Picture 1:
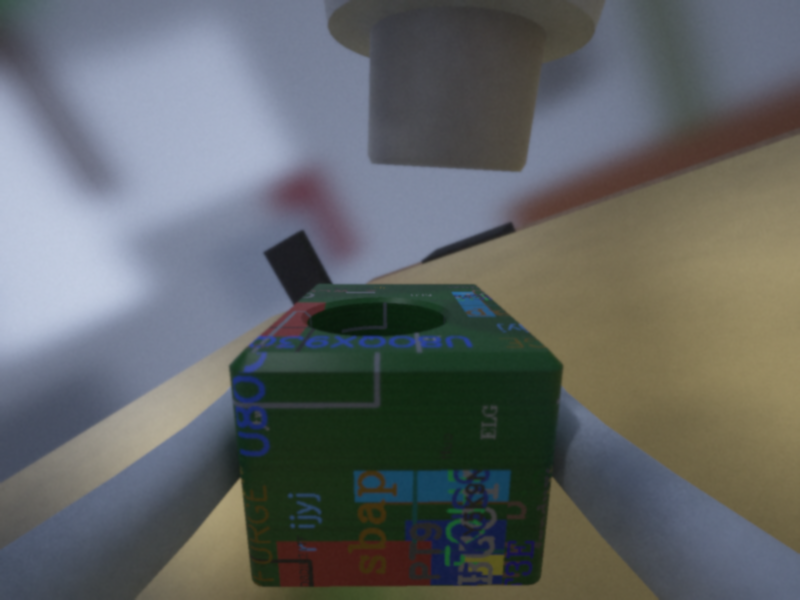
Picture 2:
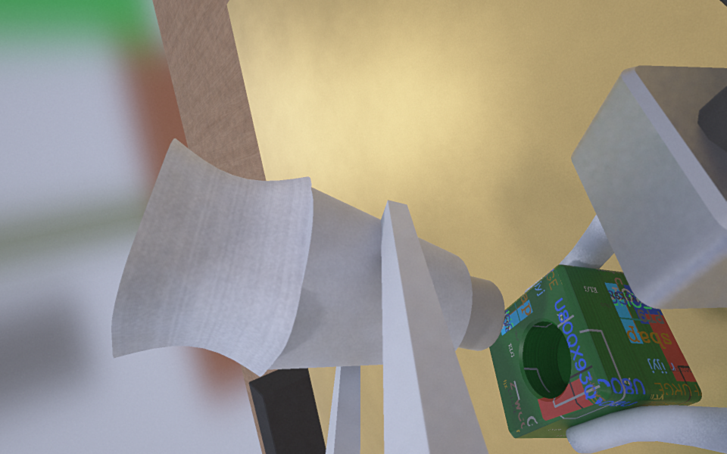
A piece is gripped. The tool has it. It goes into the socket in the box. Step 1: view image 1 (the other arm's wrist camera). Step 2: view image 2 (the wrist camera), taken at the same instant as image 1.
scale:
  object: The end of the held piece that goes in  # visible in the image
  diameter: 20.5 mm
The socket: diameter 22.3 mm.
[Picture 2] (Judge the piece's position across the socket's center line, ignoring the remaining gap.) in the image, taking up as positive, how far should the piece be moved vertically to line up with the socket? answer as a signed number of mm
-11.4 mm
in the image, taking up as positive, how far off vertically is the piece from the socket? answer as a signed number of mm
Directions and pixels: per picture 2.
+11.4 mm
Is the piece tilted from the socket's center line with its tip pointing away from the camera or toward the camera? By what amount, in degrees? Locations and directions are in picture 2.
away, 5°
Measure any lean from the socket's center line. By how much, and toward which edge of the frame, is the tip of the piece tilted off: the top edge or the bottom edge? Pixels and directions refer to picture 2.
6° toward the bottom edge
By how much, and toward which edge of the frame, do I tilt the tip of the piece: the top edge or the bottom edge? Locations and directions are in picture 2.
6° toward the top edge
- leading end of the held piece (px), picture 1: (444, 168)
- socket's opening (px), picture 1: (377, 313)
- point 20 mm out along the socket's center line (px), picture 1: (375, 184)
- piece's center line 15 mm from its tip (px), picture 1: (456, 34)
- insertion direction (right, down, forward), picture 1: [0.00, 0.97, 0.22]
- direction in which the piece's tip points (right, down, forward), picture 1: [-0.05, 0.94, 0.34]
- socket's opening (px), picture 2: (542, 358)
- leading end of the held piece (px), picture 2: (482, 315)
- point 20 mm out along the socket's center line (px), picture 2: (484, 355)
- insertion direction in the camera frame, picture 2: [0.95, 0.13, 0.27]
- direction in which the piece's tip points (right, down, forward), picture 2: [0.91, 0.24, 0.33]
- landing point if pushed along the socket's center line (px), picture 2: (545, 320)
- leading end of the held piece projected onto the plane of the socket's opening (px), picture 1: (440, 324)
